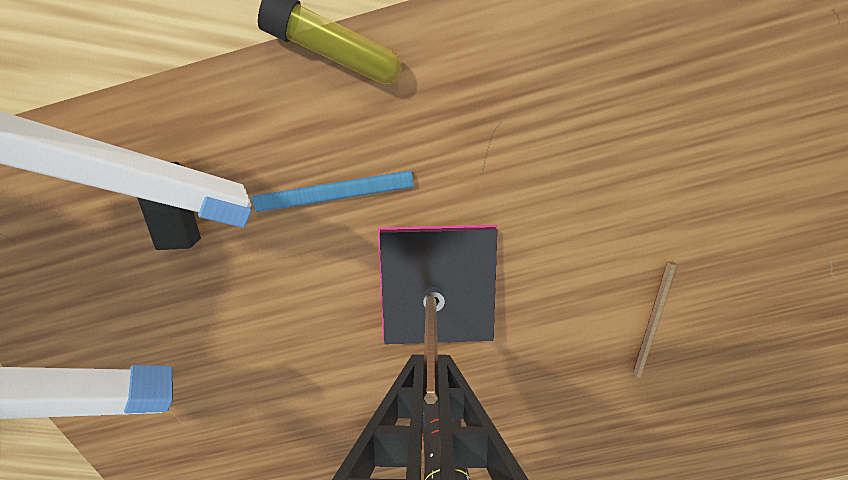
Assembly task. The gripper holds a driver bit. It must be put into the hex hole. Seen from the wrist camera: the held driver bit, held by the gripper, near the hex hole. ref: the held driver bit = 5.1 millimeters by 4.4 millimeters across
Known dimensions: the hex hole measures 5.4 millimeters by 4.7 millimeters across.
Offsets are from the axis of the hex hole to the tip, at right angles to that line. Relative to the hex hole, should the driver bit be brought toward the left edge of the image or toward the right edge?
It should be brought toward the right edge.

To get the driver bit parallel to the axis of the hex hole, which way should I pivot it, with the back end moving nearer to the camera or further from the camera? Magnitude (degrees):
further, 1.3°

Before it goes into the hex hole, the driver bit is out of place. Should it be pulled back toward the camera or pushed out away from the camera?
Pushed out

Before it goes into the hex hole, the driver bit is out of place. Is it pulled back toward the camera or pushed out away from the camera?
Pulled back

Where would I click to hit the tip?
(431, 300)

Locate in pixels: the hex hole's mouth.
(434, 302)

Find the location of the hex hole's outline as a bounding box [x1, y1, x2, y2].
[428, 297, 439, 306]

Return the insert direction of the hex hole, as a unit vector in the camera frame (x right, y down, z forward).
[-0.04, -0.26, 0.96]

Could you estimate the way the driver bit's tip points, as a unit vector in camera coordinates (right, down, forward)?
[0.02, -0.25, 0.97]

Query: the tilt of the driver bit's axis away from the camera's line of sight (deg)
22.7°

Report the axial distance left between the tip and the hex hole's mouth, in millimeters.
2 mm

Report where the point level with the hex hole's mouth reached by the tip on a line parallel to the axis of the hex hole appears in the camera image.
(430, 298)
